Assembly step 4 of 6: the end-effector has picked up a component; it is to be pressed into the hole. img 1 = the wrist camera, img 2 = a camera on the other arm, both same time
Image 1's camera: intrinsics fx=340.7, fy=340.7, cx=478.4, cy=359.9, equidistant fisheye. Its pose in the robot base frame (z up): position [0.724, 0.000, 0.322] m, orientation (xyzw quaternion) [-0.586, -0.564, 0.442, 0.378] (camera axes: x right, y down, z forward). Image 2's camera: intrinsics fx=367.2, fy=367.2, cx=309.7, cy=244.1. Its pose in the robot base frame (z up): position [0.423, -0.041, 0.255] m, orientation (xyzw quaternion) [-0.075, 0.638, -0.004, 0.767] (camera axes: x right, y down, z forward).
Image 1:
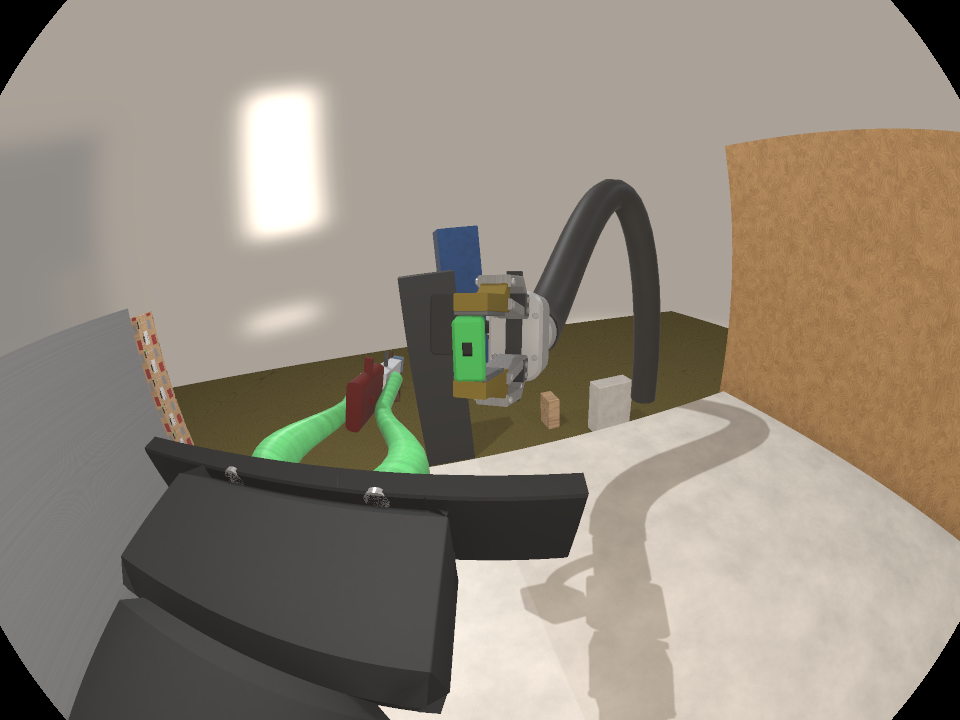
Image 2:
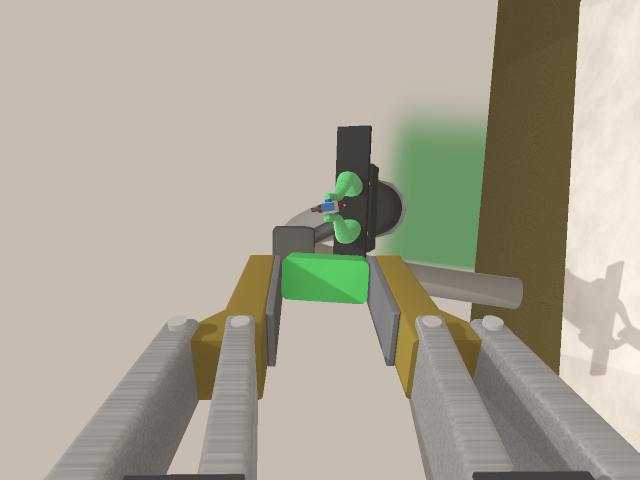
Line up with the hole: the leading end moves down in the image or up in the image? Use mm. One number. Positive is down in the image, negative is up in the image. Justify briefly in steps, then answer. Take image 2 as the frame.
Leading end at (327, 207), hole at (324, 271)
Gap along the axis ≈ 30.0 mm
Pushed straight in, it lands at (323, 207)
Its miss has a component of 64.1 px up in the image
Scale that way ≈ 2.49 px/mm
Offset = 64.1 / 2.49 = 25.7 mm
So: 25.7
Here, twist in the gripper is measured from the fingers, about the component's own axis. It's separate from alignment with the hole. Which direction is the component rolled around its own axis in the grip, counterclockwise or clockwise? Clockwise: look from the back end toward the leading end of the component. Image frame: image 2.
clockwise
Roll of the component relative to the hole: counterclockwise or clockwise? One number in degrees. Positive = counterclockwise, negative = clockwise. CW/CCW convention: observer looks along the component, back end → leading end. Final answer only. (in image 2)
-11
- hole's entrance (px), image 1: (467, 349)
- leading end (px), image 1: (398, 363)
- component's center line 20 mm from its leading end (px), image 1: (384, 377)
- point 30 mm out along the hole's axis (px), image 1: (462, 365)
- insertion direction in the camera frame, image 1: [0.04, -0.24, 0.97]
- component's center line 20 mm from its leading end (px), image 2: (329, 207)
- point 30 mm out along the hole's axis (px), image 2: (328, 260)
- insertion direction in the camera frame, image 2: [-0.10, 0.10, -0.99]
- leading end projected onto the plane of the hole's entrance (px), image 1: (414, 347)
